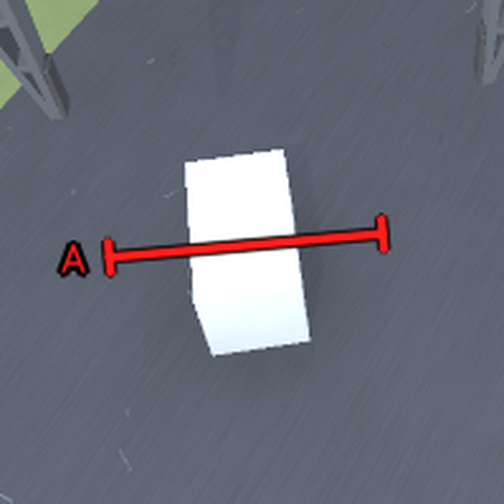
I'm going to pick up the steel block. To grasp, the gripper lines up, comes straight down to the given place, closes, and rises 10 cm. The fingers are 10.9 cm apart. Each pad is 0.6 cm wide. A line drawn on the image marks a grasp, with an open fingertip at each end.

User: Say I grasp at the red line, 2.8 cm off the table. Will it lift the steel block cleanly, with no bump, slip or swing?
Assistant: Yes.
